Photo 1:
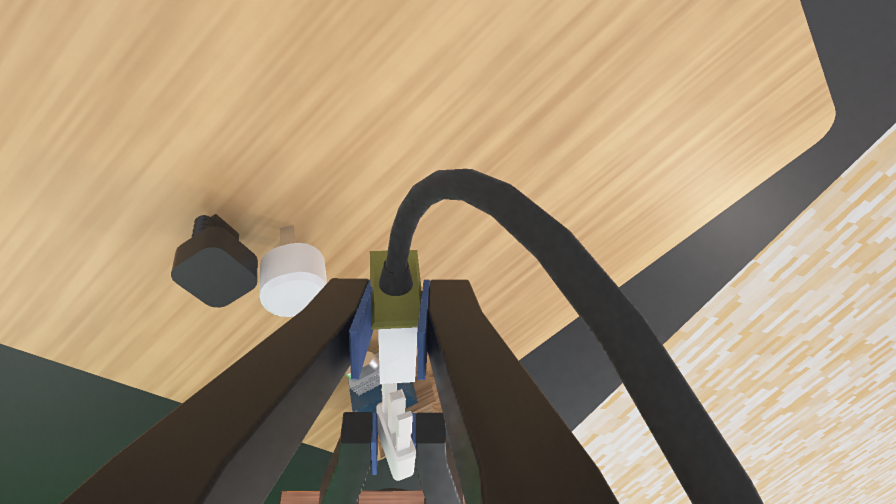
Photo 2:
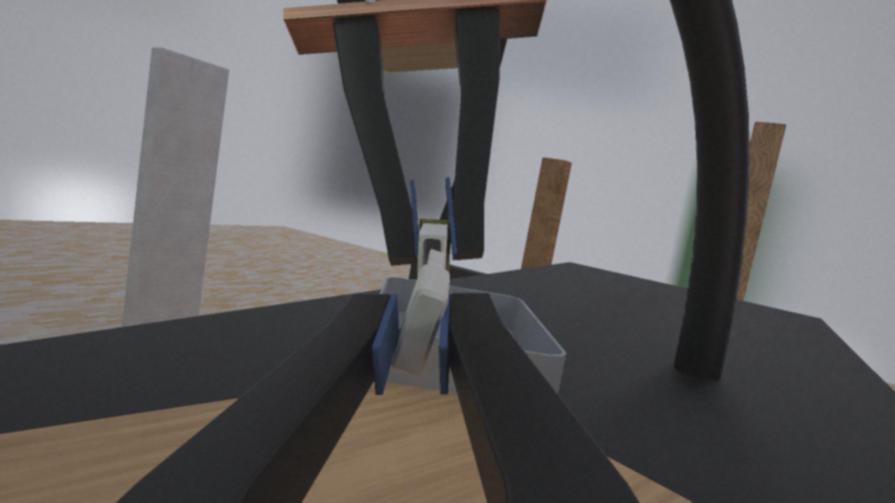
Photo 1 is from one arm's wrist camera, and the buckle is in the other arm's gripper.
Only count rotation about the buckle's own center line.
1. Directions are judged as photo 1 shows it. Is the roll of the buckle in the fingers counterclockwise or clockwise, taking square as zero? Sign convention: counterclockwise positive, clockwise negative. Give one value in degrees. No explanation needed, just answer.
+20.5
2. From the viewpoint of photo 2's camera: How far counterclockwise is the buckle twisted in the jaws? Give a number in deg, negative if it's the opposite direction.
-20.5
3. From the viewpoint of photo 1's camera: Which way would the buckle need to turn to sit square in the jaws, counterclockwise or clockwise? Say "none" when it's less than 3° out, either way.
clockwise
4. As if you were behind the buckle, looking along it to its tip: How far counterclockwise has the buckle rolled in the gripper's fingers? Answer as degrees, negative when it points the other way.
-20.5
